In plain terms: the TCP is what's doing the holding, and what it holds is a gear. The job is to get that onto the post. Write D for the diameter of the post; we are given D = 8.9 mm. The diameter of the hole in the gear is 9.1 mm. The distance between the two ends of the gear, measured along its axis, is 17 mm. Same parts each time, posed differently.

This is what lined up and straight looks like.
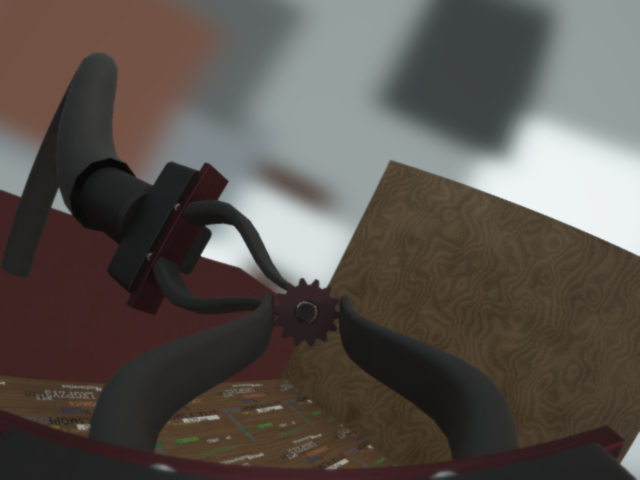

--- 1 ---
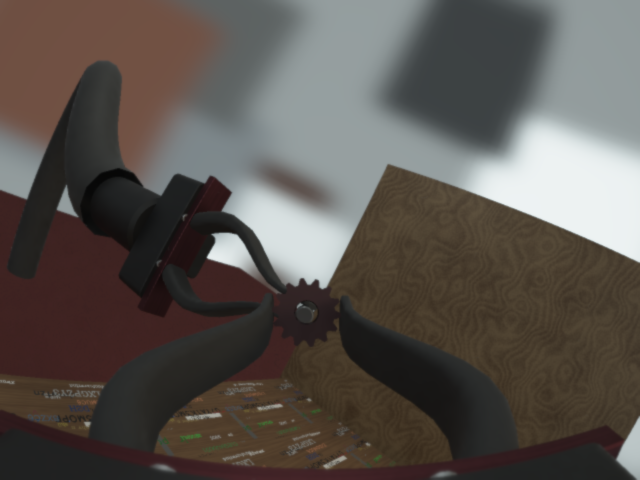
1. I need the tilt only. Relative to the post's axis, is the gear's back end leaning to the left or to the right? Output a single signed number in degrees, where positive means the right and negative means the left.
0
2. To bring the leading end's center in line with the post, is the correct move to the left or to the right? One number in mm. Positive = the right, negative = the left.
-1.1
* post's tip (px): (304, 315)
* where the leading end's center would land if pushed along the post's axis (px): (306, 311)

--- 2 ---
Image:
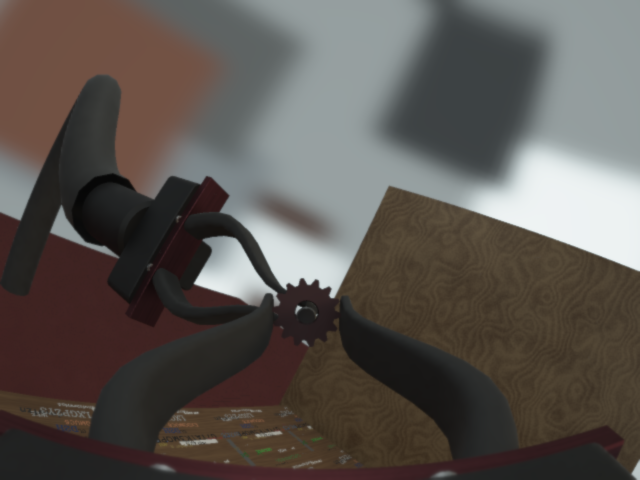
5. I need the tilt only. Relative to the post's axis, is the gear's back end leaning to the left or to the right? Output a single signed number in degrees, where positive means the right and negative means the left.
0
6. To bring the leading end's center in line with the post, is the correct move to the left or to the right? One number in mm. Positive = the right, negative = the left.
-0.1
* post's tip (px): (306, 316)
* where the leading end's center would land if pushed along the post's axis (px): (306, 312)
